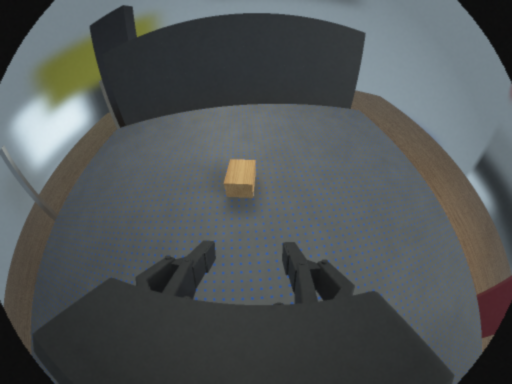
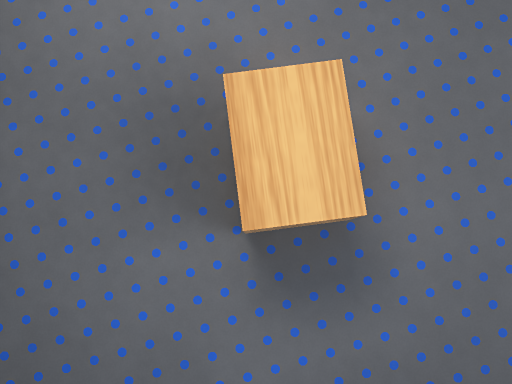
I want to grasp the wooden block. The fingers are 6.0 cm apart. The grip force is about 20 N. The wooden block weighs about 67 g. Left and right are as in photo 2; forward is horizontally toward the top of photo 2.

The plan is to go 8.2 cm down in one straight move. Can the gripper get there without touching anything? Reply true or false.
true
